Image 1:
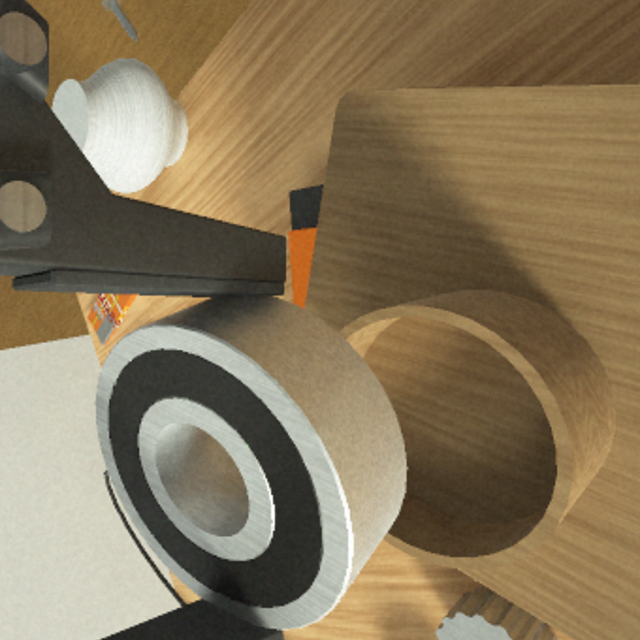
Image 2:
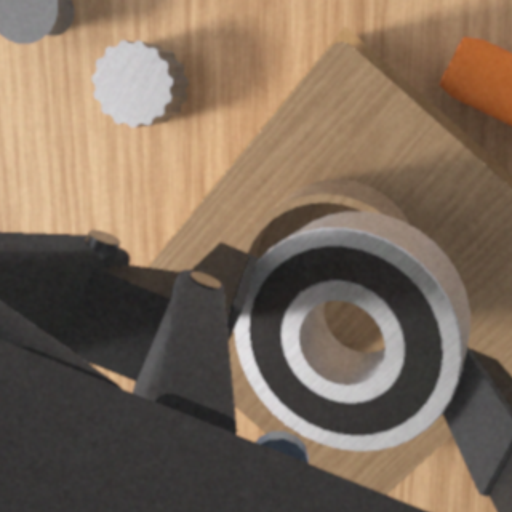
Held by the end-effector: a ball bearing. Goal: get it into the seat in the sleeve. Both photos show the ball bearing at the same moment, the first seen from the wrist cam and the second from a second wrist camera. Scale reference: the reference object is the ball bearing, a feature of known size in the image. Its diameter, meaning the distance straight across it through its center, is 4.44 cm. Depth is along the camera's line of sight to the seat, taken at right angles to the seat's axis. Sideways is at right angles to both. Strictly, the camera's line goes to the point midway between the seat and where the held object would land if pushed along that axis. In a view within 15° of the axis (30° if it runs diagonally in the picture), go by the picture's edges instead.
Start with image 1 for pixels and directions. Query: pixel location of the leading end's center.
(265, 428)
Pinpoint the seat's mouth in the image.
(416, 436)
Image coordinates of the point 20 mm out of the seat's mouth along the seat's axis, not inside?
(358, 471)
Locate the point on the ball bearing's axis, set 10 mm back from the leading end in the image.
(225, 459)
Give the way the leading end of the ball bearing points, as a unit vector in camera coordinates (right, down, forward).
[0.65, -0.29, 0.70]
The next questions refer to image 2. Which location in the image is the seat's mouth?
(325, 286)
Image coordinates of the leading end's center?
(362, 314)
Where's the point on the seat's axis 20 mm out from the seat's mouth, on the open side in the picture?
(314, 311)
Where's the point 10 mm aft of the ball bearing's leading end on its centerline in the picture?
(349, 332)
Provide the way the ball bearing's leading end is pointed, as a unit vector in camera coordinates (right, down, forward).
[0.33, -0.21, 0.92]
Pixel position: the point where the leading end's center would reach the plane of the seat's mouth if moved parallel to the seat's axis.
(370, 273)
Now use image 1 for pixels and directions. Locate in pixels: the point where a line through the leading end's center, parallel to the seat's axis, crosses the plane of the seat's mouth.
(371, 384)
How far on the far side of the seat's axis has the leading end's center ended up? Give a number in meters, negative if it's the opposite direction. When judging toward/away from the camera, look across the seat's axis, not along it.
0.0027
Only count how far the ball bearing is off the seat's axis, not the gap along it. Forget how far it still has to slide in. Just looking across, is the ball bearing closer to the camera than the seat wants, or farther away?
farther away
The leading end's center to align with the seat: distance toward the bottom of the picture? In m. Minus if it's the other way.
0.0121
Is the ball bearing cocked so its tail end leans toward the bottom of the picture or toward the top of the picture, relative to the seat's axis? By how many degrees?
11° down
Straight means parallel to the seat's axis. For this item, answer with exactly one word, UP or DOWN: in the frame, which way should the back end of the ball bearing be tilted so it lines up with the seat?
UP
